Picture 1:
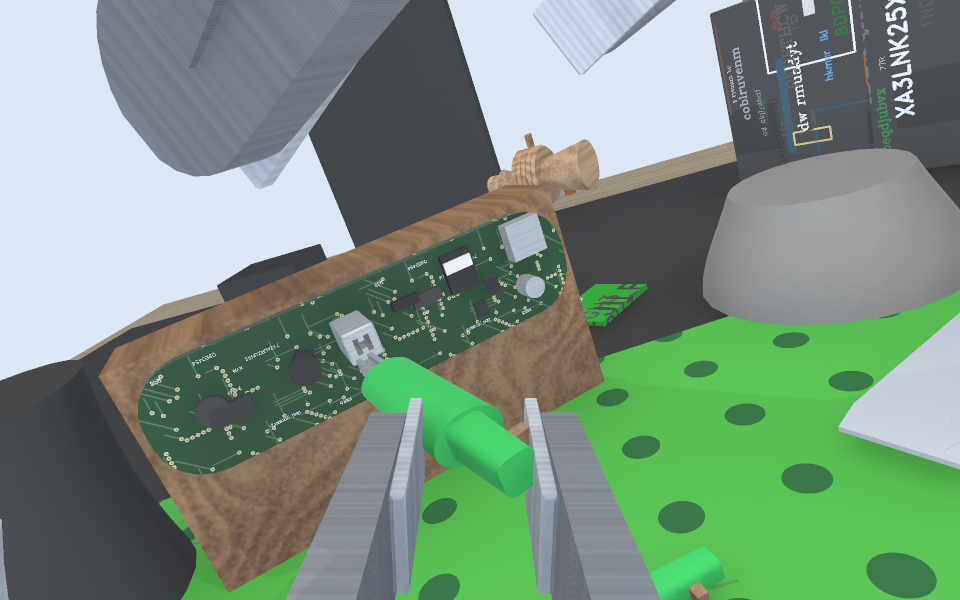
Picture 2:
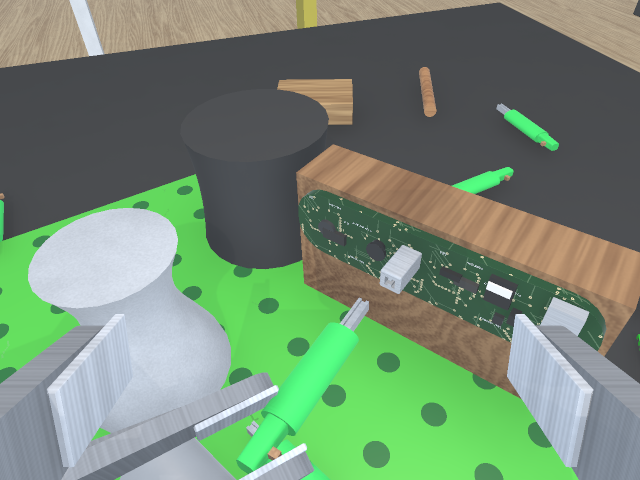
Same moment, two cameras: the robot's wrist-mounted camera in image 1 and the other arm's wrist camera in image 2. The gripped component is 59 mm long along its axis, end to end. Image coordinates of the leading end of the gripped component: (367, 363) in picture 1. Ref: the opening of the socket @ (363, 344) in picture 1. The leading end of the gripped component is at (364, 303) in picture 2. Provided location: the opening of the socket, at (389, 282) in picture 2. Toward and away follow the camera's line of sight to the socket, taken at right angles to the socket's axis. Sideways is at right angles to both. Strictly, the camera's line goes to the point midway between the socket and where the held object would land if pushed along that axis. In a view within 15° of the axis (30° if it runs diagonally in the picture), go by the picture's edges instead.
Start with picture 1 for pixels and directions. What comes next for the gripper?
Tilt the gripped component's tail end 3° to the left and 3° toward the bottom of the picture, pivoting on its tip. Turn it 2° clockwise, as seen from its tail end. Shift the gripped component 2.0 mm to the right and 0.7 mm toward the top of the picture. Then push it straight in.
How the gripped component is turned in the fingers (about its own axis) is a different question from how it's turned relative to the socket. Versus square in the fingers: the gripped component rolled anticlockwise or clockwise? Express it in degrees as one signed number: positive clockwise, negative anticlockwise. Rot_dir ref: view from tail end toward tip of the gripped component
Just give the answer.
-24
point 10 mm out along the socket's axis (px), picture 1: (374, 356)
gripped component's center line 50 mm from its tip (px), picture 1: (483, 446)
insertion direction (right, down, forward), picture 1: [-0.39, -0.18, 0.90]
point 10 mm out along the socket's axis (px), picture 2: (373, 302)
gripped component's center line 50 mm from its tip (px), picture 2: (268, 436)
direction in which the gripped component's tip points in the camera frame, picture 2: [0.52, -0.56, 0.64]
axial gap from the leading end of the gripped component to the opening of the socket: 12.1 mm
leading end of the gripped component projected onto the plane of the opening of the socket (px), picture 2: (383, 279)
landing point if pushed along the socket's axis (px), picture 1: (354, 348)
